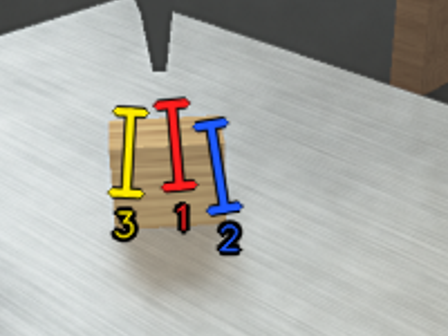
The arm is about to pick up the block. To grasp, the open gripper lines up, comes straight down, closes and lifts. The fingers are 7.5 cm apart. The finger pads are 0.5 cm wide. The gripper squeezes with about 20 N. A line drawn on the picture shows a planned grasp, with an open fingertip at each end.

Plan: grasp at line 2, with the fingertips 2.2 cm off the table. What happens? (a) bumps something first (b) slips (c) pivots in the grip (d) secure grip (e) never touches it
d
